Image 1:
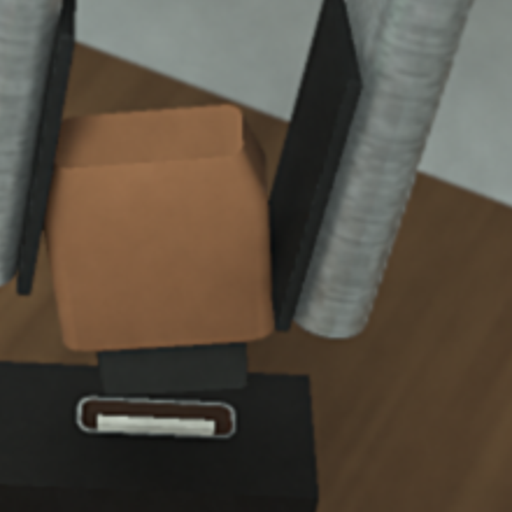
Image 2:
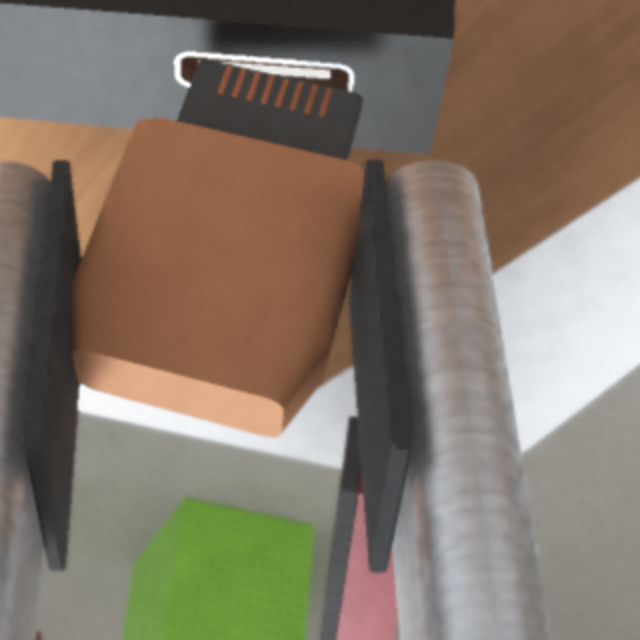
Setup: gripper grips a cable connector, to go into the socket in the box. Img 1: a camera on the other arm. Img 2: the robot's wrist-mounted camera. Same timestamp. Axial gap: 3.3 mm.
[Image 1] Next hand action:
Tilt the cable connector's back end 9° to the right, pivoting on its tip. Move the cable connector 1.6 mm to the left and 2.9 mm toward the viewer. Then slide it straight in.

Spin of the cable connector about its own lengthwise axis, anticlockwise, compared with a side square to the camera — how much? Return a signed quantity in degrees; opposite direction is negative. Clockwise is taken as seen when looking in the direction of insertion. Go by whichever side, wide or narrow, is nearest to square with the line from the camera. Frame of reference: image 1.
-4
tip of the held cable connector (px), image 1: (175,380)
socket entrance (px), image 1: (156,417)
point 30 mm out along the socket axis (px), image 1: (180,215)
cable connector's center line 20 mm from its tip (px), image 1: (160,247)
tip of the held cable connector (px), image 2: (279,86)
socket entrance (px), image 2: (263,75)
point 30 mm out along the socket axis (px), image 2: (231,337)
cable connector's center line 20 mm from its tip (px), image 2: (223,254)
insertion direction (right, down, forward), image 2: [0.13, -0.85, 0.51]
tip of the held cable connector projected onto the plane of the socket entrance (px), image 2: (283,60)
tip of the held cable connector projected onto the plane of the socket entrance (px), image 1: (172,401)

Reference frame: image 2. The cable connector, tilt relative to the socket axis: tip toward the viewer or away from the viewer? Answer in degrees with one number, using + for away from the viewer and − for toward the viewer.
0
